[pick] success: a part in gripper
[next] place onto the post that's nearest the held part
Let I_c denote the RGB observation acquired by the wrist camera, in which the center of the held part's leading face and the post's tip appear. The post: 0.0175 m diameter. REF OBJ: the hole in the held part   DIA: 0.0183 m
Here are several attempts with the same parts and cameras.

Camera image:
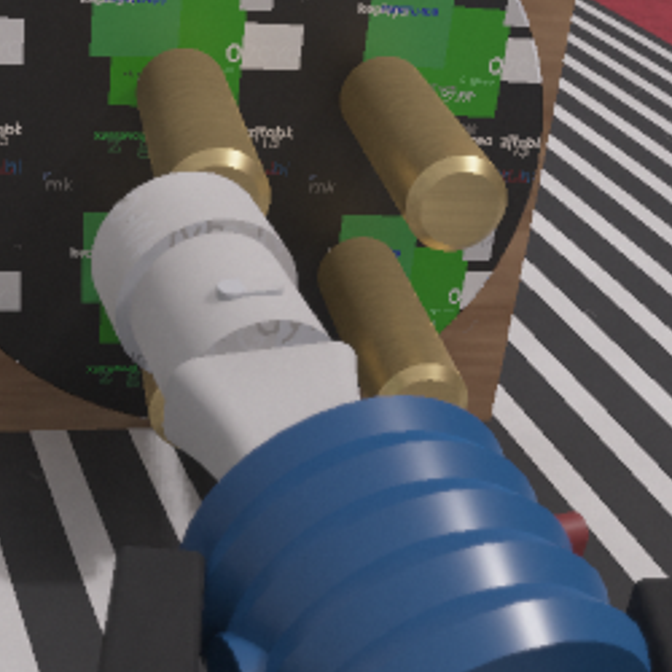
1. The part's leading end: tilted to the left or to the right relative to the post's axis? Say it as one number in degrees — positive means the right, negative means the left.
-9
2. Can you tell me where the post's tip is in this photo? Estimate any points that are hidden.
x=217, y=204
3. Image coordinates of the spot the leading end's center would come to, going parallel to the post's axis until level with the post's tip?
x=155, y=158

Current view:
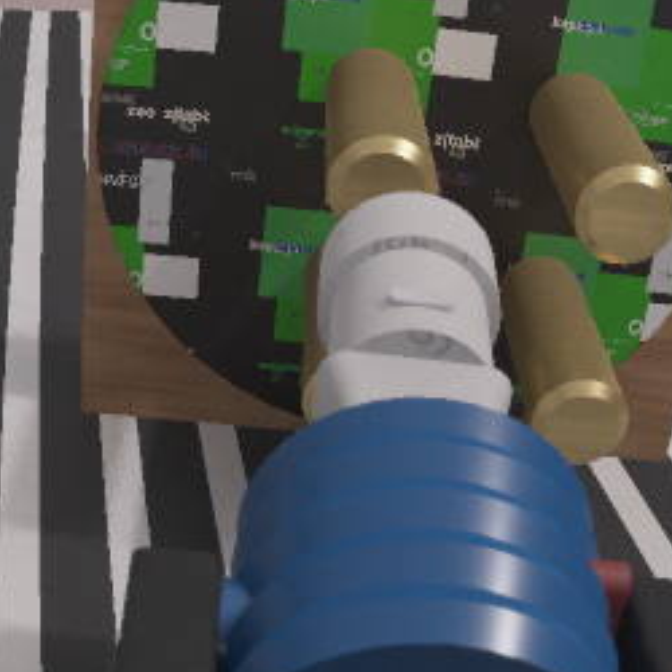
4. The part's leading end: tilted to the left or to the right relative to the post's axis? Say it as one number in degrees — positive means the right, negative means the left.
3
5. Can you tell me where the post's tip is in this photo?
x=383, y=192
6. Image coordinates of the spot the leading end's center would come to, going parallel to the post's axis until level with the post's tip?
x=396, y=193

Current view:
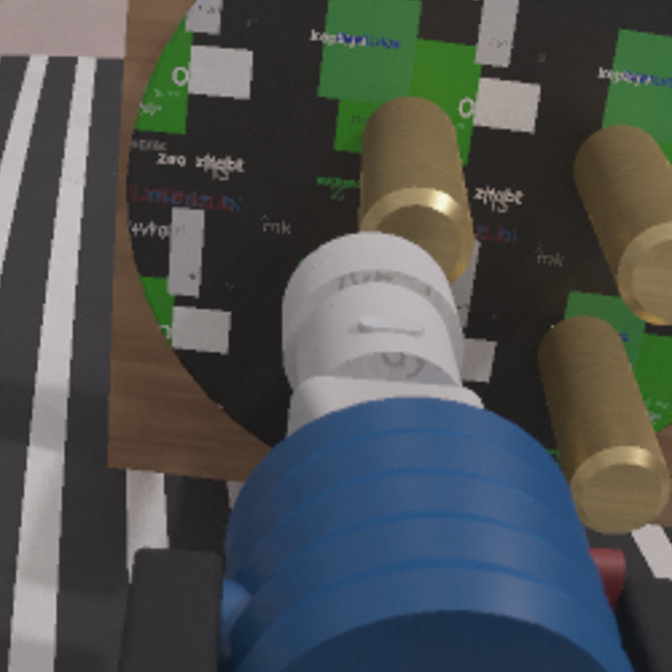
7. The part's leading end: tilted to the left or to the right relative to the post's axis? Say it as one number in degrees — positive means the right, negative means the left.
-4
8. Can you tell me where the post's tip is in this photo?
x=416, y=247
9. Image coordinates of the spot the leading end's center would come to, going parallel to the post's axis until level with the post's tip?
x=368, y=267

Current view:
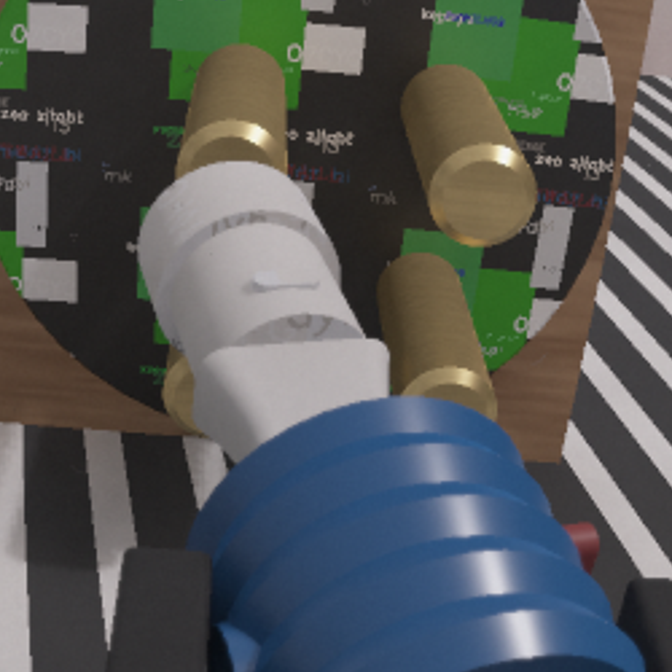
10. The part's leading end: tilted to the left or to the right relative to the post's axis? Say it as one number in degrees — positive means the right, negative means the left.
-16
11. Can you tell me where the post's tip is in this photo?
x=231, y=177
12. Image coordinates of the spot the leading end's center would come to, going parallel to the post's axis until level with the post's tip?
x=232, y=162
